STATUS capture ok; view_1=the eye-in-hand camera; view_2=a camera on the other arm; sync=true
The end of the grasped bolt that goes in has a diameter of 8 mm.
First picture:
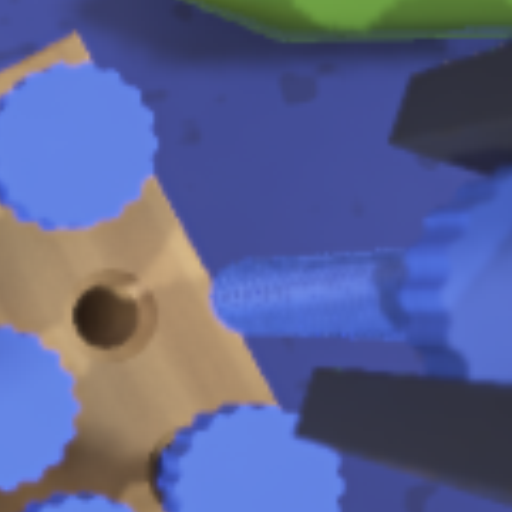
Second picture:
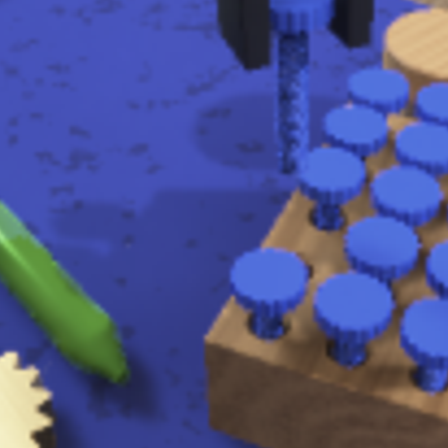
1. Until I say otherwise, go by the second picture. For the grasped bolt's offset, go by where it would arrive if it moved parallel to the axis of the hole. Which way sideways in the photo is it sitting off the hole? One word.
left
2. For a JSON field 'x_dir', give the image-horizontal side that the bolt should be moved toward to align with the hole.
right
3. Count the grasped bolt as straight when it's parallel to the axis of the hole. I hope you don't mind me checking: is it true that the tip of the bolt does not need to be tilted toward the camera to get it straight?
Yes
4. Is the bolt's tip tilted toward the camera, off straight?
Yes.
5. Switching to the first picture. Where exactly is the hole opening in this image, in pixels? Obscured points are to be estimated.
(110, 316)
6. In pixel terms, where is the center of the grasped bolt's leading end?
(245, 296)
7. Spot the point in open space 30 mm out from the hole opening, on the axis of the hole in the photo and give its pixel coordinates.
(207, 316)
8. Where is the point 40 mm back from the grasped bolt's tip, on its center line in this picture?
(488, 294)
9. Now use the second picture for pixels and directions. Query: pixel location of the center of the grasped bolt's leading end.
(293, 168)
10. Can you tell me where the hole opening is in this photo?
(300, 268)
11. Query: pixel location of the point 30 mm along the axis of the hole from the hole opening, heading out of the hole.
(302, 185)
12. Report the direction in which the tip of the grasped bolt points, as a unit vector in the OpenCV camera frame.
[0.07, 0.74, 0.67]
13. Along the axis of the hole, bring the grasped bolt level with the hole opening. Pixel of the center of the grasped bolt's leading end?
(290, 268)
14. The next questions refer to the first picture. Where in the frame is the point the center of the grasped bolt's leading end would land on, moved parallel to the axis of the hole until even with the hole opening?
(123, 300)
